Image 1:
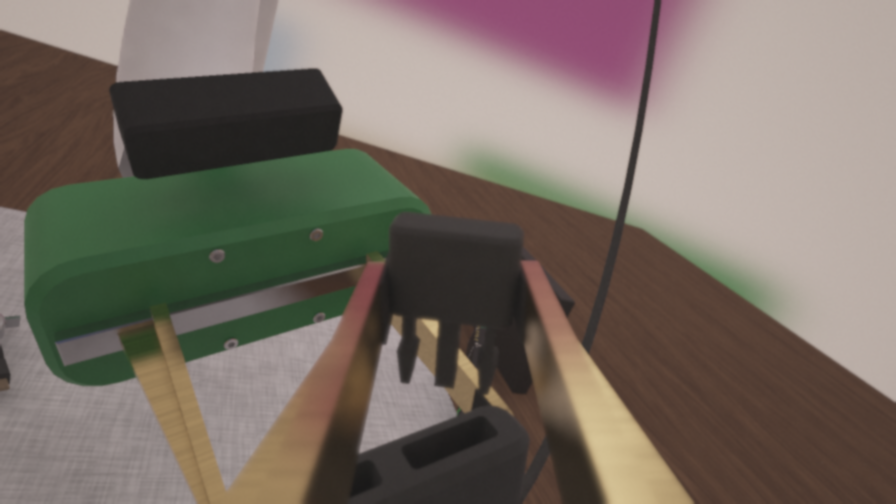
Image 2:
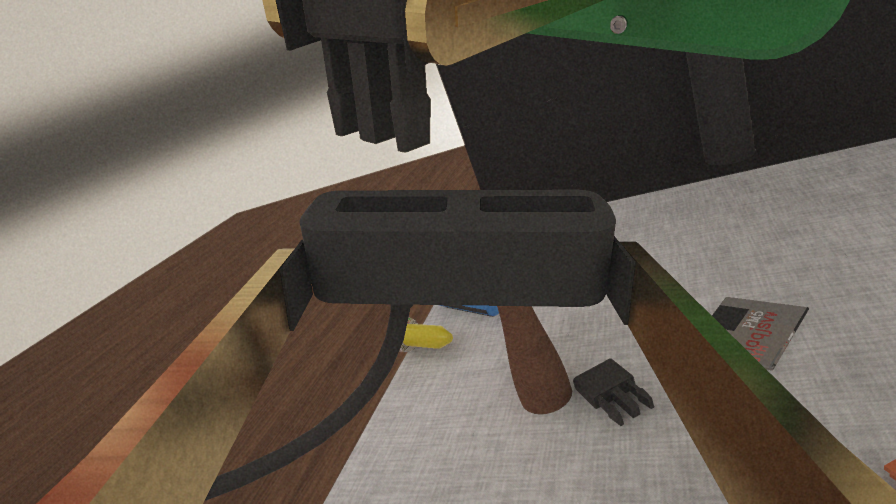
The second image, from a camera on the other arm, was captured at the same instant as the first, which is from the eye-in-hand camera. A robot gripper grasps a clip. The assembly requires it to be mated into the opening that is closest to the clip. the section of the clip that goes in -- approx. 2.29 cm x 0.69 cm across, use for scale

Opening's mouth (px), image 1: (450, 440)
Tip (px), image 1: (445, 379)
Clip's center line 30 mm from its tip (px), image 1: (454, 266)
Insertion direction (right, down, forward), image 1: [-0.04, 0.90, 0.44]
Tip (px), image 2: (381, 138)
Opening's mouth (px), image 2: (392, 203)
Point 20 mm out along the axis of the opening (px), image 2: (383, 112)
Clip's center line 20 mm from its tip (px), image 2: (368, 28)
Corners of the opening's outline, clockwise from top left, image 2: (343, 196), (448, 196), (445, 211), (333, 211)
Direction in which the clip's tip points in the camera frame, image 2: [0.05, 0.87, 0.49]
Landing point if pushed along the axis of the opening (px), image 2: (388, 211)
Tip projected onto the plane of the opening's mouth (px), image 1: (443, 429)
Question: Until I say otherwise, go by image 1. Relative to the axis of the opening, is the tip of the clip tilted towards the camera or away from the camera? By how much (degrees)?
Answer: 0°
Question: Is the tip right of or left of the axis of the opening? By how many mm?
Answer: Left, 2 mm
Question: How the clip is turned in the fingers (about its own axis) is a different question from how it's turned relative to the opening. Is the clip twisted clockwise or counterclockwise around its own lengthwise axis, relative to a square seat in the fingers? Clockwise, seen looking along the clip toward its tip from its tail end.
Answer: Clockwise
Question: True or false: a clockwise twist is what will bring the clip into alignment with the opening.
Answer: False
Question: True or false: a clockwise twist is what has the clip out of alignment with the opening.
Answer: True
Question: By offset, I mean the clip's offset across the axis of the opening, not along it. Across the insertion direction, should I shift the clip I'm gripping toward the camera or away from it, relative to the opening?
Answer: I should shift it toward the camera.
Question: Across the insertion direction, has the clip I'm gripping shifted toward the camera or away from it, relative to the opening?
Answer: It has shifted away from the camera.
